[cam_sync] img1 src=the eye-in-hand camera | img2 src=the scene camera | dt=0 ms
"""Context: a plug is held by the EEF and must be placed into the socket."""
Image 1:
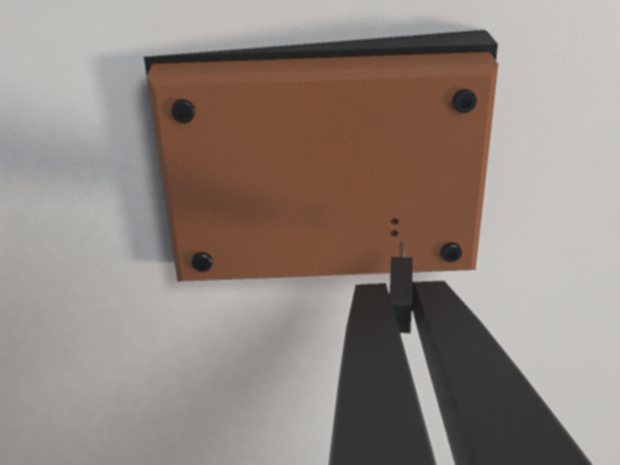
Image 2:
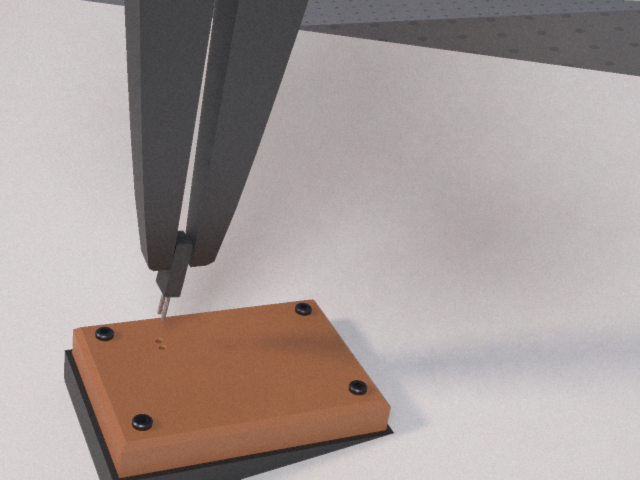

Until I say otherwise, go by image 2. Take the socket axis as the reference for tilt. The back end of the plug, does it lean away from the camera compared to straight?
Yes

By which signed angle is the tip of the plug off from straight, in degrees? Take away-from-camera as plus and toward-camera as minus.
-3.4°

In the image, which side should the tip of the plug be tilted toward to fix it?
Right

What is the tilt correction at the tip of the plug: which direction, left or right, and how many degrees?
Right, 7.9°
